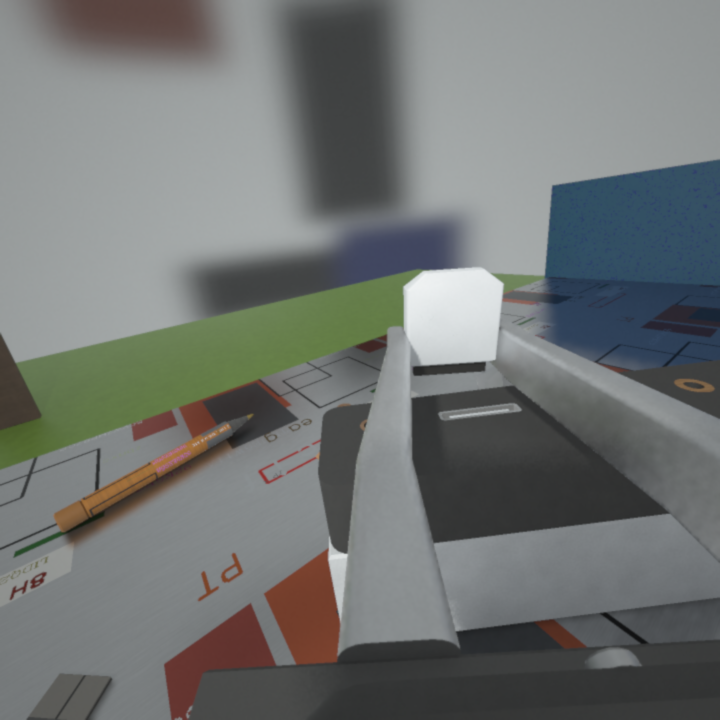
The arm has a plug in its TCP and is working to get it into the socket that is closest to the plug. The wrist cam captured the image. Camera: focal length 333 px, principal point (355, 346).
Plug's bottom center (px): (448, 372)
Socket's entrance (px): (479, 411)
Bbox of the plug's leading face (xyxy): [412, 367, 485, 376]
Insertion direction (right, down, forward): [0.11, 0.93, 0.34]
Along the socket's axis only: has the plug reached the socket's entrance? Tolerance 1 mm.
No
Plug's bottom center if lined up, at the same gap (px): (479, 382)
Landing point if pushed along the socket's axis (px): (448, 399)
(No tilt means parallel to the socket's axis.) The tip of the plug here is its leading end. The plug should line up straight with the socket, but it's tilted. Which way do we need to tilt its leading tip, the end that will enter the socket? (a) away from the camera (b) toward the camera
b
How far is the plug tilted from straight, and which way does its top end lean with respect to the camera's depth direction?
2 degrees, top end toward the camera
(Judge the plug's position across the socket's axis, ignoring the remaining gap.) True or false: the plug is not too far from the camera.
False
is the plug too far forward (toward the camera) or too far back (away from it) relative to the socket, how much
too far back, 9 mm
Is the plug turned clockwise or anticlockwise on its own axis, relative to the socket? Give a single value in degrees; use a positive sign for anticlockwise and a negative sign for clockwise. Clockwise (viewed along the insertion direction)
-2
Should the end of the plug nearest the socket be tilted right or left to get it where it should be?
right
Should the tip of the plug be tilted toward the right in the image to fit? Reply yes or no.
yes
